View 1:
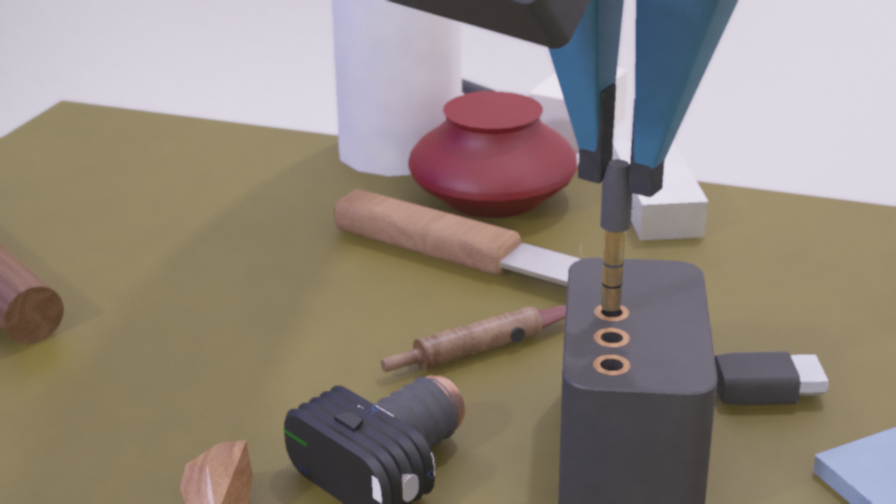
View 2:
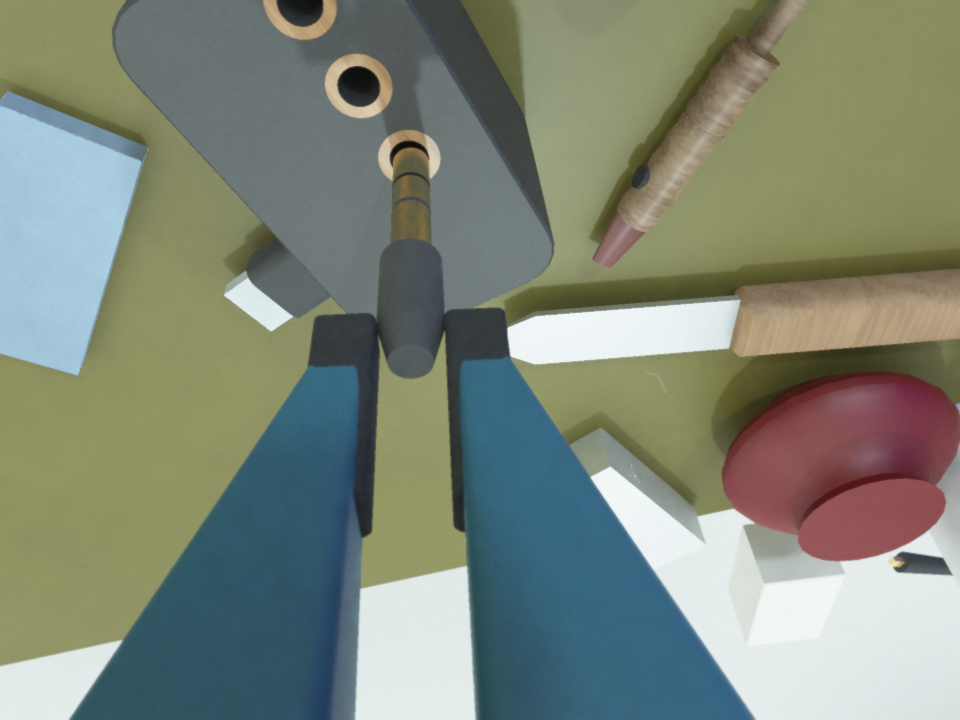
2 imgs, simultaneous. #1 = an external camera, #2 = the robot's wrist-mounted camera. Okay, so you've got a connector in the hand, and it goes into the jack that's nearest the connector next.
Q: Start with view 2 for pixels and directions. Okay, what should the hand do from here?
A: It's lined up and straight, so slide it straight in.
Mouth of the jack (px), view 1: [611, 312]
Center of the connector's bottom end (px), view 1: [610, 308]
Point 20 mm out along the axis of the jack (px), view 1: [614, 257]
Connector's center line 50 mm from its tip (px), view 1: [618, 166]
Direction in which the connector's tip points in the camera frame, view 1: [0.01, 0.88, 0.48]
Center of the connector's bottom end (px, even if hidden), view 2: [411, 161]
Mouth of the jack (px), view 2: [409, 158]
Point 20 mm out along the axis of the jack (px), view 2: [410, 222]
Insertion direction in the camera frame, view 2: [-0.07, -0.70, 0.72]
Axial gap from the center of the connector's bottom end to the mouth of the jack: 1 mm
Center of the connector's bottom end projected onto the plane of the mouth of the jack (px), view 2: [411, 157]
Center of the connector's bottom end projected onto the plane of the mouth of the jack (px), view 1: [610, 312]
